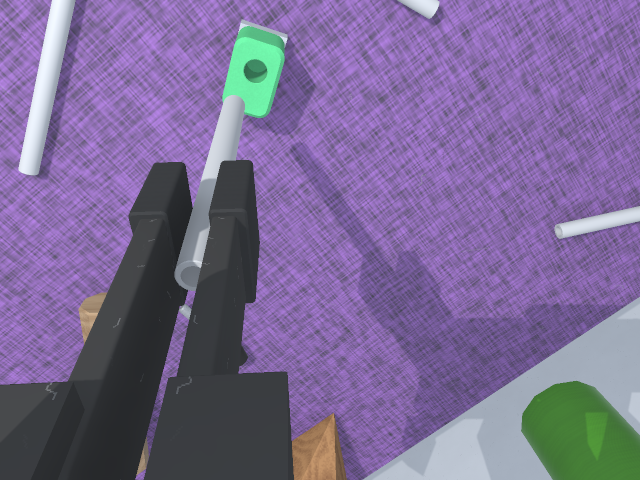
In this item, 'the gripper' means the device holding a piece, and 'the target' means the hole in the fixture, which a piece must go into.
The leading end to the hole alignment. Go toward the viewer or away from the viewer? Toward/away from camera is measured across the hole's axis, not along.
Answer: Toward
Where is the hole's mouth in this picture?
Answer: [255, 71]
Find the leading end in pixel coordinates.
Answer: [234, 105]
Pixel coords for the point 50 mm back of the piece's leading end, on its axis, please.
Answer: [221, 159]
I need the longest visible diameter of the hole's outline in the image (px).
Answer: 24 px
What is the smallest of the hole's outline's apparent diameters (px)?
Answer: 23 px
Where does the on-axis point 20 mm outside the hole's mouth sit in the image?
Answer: [253, 85]
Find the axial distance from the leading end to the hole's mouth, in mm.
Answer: 26 mm
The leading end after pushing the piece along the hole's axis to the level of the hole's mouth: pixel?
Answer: [239, 85]
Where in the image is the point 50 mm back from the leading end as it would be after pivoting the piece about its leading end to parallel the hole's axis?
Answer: [221, 158]
